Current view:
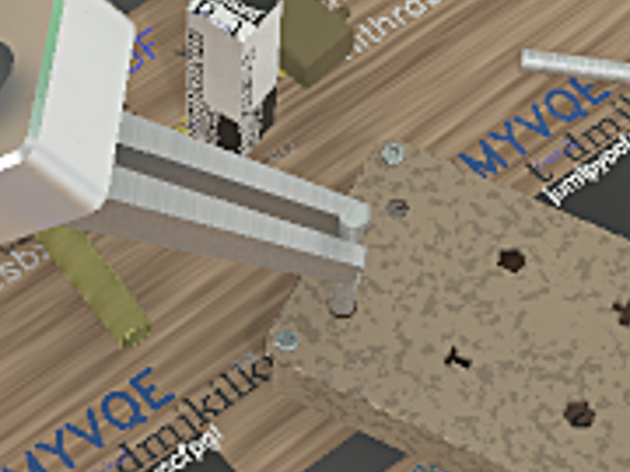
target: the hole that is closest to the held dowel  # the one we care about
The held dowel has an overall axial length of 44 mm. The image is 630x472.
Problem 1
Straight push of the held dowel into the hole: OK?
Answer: Yes. It's lined up and straight, so push it straight in.
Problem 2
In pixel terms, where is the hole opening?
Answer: (342, 305)
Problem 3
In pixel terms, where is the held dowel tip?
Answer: (342, 304)
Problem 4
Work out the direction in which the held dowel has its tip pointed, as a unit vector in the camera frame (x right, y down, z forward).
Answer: [-0.01, 0.52, 0.86]
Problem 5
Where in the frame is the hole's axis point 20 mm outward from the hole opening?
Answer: (347, 266)
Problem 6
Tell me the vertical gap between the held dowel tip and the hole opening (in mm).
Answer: 0.5 mm
